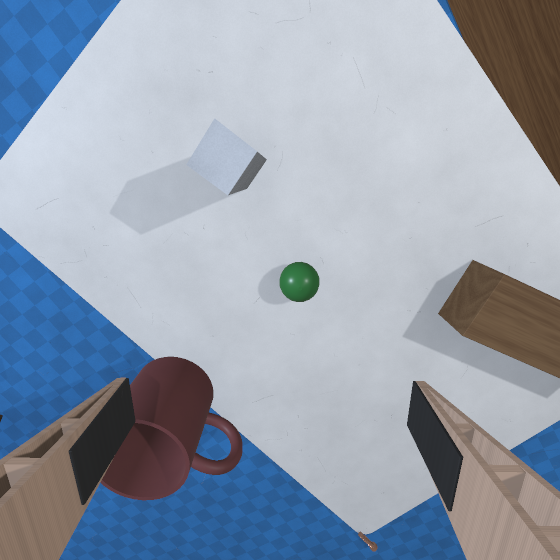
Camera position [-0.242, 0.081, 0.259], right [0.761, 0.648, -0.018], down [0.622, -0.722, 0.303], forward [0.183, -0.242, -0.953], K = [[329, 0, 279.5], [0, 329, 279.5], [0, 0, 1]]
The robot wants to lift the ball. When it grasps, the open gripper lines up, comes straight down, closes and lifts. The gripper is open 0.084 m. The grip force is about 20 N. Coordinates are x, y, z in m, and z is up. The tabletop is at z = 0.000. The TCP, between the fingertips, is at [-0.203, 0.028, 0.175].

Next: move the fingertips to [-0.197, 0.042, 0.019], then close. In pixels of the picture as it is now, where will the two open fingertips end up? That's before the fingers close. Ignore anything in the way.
[241, 257] and [354, 257]

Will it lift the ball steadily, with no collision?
No.

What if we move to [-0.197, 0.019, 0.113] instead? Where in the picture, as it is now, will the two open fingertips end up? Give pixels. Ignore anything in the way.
[189, 337] and [359, 338]

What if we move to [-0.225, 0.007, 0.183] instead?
[14, 424] and [309, 428]
